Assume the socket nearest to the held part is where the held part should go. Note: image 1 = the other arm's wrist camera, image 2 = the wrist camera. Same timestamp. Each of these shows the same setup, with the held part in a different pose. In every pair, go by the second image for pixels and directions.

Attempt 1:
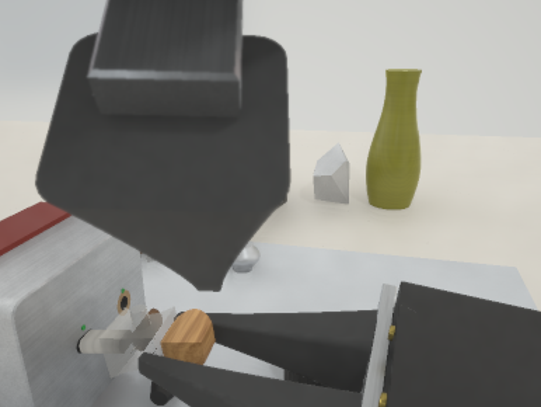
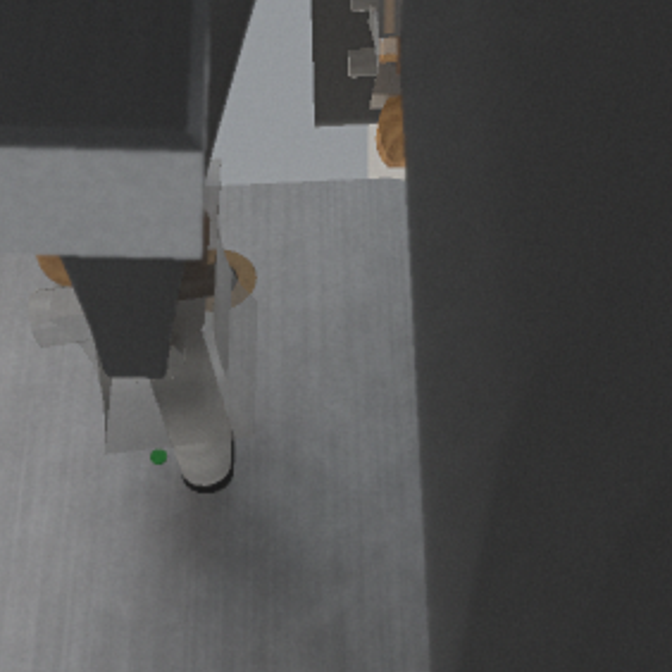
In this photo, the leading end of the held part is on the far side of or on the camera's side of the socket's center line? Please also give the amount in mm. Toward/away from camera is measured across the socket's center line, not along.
0 mm
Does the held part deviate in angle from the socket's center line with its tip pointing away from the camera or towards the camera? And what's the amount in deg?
4.9° towards
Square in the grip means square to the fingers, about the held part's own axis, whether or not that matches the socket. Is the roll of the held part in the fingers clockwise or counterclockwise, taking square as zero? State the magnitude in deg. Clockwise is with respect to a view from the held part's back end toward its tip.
0.7° counterclockwise
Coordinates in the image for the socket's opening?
[208, 456]
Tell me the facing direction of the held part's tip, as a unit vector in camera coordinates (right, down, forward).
[0.21, 0.56, 0.80]

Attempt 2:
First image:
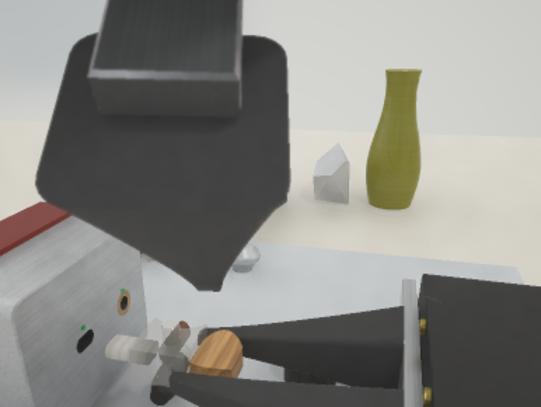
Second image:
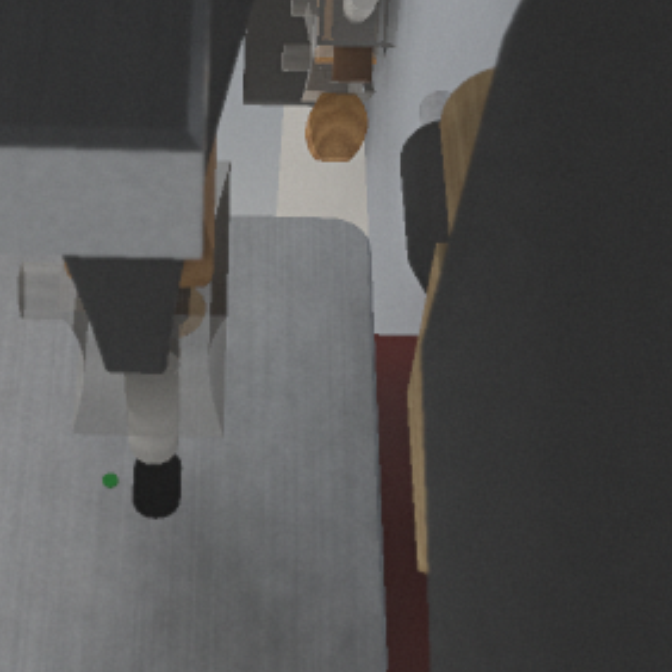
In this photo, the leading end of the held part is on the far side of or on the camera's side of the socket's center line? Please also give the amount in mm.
0 mm
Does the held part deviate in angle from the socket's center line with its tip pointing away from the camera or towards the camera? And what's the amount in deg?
0.0°
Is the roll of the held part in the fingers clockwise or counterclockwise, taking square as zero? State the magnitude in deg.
0.0°
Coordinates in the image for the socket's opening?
[157, 482]
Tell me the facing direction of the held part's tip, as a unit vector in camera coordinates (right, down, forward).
[-0.01, 0.47, 0.88]

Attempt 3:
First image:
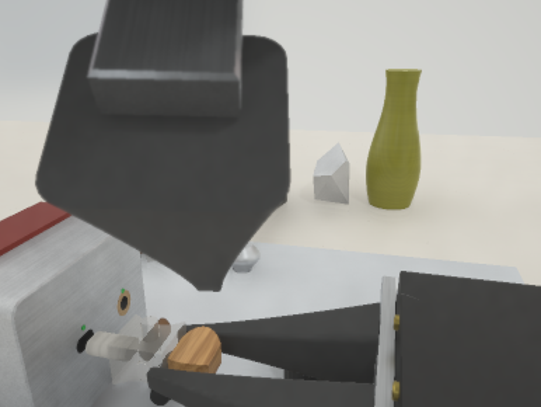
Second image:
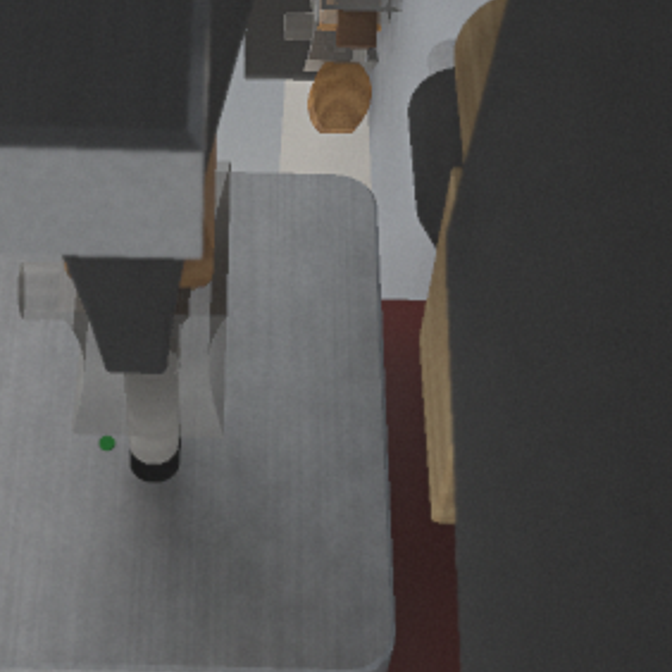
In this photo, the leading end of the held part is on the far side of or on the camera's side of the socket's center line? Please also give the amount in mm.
0 mm
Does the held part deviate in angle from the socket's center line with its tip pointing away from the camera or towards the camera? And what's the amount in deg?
0.2° towards
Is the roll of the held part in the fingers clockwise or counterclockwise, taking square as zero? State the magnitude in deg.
0.0°
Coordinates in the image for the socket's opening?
[155, 445]
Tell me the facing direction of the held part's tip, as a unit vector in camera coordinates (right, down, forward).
[-0.01, 0.47, 0.88]

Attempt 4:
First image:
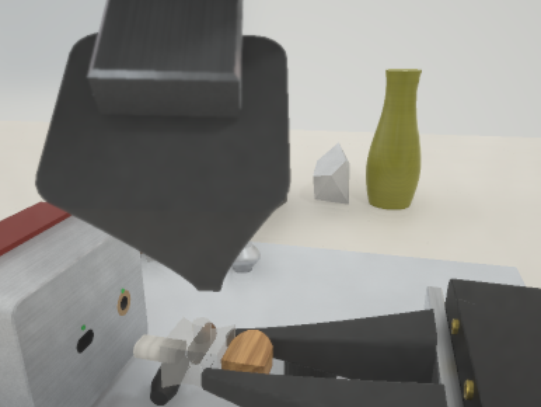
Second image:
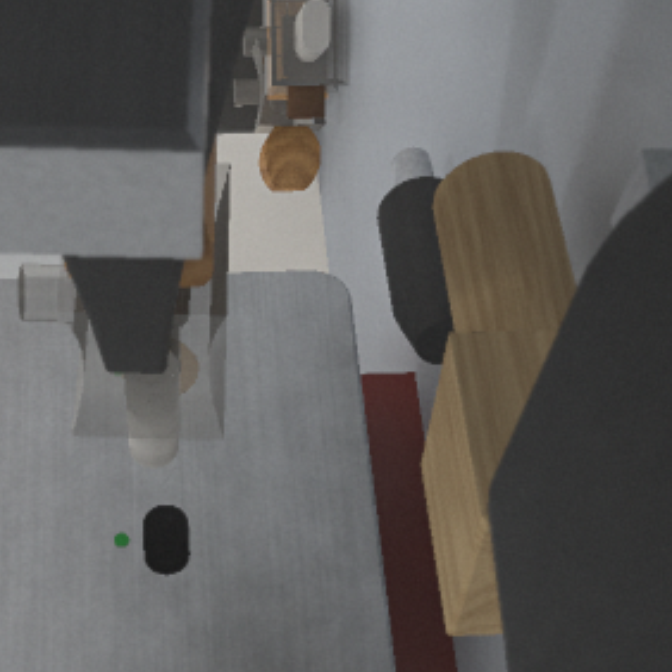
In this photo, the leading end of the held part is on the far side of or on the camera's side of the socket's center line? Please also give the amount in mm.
2 mm to the far side
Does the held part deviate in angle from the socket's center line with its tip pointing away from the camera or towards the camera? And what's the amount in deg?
1.0° towards
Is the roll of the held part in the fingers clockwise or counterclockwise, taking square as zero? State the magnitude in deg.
0.0°
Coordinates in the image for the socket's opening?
[166, 539]
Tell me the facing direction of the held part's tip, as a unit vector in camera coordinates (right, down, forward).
[-0.01, 0.49, 0.87]

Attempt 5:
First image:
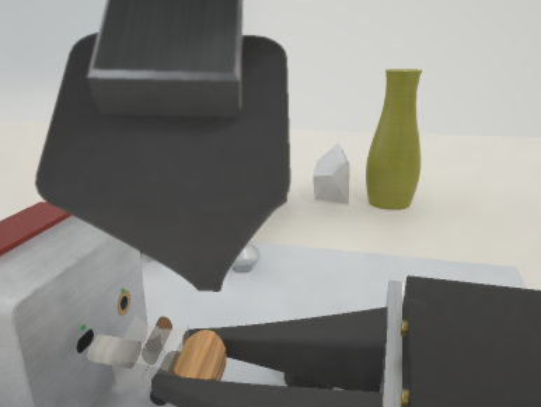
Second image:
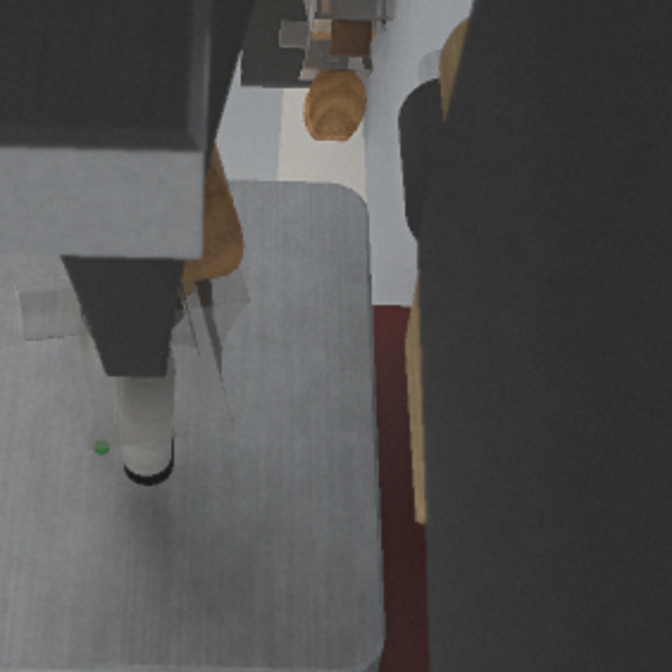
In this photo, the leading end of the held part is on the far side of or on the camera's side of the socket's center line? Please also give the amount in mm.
3 mm to the camera's side
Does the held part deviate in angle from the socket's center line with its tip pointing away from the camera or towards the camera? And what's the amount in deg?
2.8° towards
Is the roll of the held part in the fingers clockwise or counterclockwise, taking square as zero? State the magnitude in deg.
12.8° counterclockwise
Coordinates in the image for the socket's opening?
[149, 449]
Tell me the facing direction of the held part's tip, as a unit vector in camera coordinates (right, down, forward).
[-0.06, 0.52, 0.85]

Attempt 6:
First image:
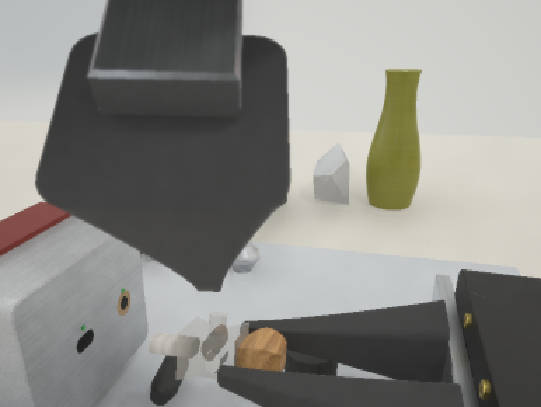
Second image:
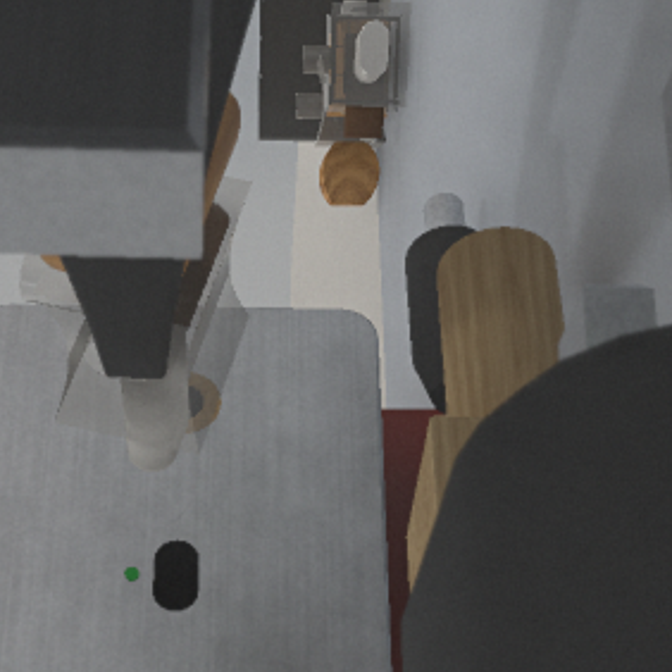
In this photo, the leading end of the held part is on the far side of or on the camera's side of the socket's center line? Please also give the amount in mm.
4 mm to the far side
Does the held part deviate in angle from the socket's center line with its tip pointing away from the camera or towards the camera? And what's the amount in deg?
2.7° towards
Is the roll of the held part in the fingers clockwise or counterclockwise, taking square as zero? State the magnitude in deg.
14.7° clockwise
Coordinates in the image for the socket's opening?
[176, 575]
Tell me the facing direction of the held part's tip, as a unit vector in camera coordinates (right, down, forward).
[0.01, 0.50, 0.86]
